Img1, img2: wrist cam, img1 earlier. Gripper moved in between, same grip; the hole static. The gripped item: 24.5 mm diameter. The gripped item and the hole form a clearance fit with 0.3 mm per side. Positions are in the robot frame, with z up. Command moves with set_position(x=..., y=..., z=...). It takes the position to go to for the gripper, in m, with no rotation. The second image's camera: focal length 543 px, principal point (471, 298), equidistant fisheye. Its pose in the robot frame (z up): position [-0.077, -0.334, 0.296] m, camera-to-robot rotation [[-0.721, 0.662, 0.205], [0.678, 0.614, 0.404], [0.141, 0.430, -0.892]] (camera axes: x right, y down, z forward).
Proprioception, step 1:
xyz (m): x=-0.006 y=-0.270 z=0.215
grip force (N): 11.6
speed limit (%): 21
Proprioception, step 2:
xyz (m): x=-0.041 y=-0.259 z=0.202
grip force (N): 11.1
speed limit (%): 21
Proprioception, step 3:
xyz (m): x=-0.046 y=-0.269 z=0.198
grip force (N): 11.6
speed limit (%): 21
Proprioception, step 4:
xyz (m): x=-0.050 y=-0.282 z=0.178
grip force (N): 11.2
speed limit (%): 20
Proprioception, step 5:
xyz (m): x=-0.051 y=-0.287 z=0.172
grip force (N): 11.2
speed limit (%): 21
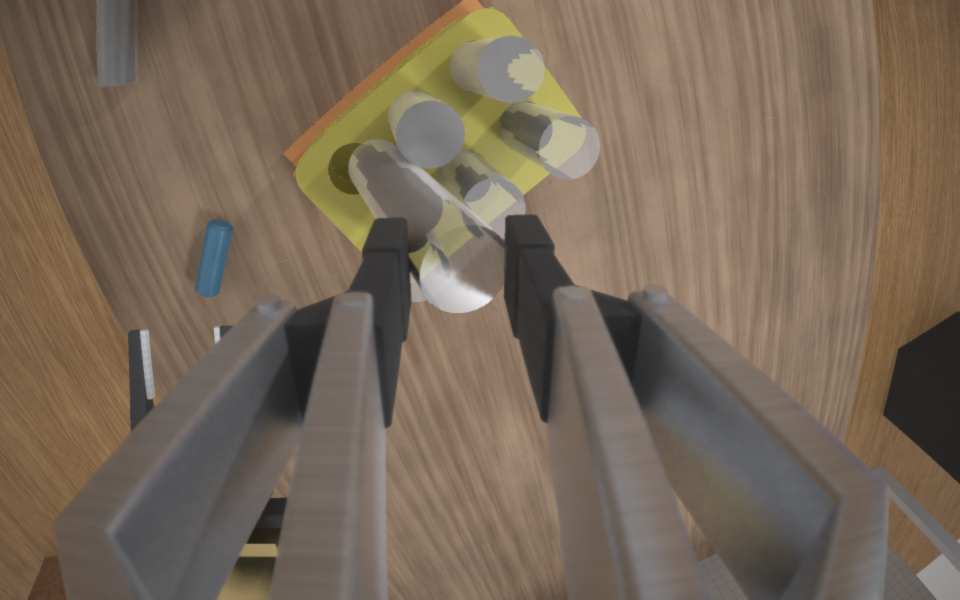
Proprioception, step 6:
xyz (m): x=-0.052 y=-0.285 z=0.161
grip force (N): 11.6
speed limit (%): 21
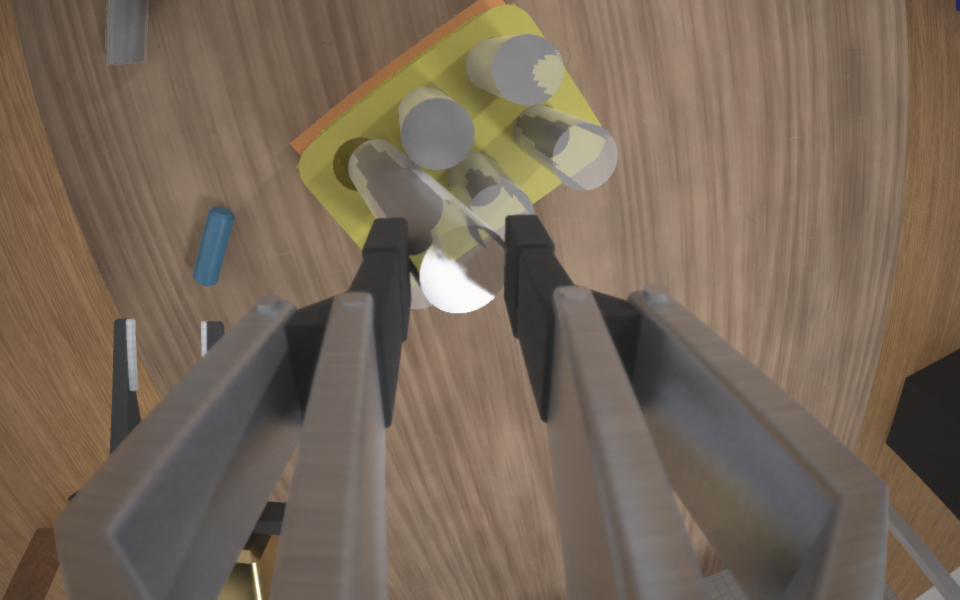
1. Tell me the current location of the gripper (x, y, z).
x=-0.052 y=-0.285 z=0.161

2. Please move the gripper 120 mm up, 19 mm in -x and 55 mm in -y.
set_position(x=-0.071, y=-0.340, z=0.281)

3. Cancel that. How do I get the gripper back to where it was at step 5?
set_position(x=-0.051, y=-0.287, z=0.172)
